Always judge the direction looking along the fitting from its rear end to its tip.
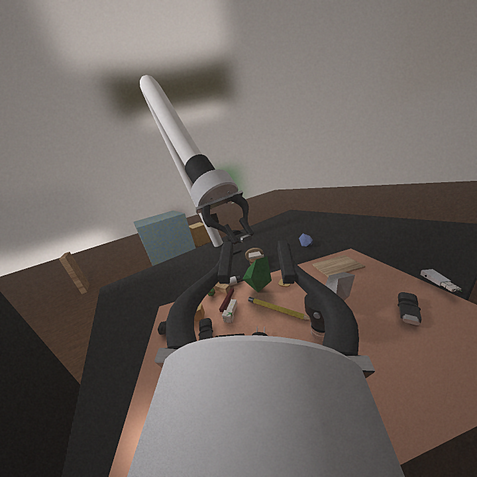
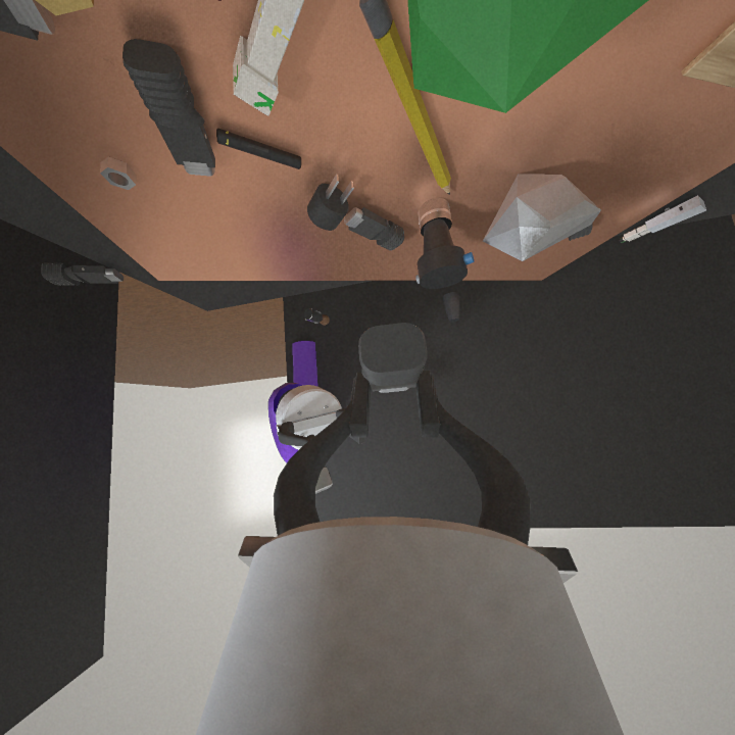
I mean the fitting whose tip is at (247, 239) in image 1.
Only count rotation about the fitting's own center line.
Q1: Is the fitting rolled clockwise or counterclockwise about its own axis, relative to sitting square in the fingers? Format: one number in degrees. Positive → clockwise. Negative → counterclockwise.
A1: -5
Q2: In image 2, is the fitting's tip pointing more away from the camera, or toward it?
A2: away
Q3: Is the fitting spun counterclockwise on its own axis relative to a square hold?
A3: yes
